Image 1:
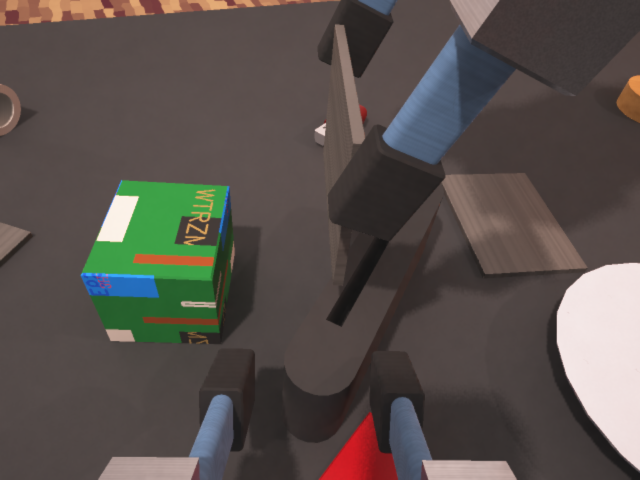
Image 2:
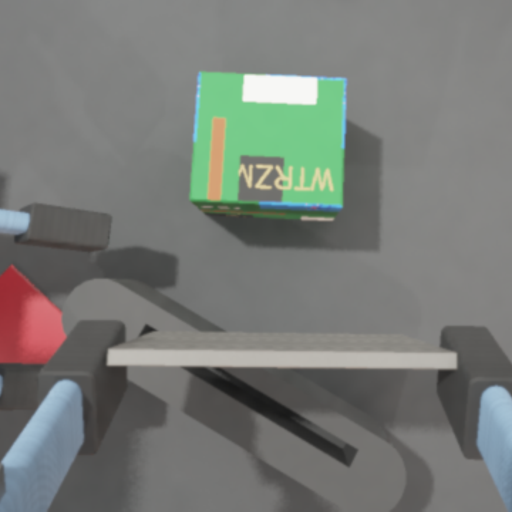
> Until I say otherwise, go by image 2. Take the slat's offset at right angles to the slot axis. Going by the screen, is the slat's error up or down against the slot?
The error is up on the screen.

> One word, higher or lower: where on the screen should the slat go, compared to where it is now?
lower

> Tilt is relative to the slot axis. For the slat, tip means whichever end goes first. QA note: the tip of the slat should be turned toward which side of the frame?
Right

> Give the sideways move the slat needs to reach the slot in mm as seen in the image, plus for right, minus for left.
-9.4 mm

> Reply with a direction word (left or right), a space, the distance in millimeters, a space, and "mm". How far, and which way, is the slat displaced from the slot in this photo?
right 9.4 mm

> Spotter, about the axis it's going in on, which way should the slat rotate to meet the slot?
Clockwise

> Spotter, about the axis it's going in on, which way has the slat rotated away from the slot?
Counterclockwise

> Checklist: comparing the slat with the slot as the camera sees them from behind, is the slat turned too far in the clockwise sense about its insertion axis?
No
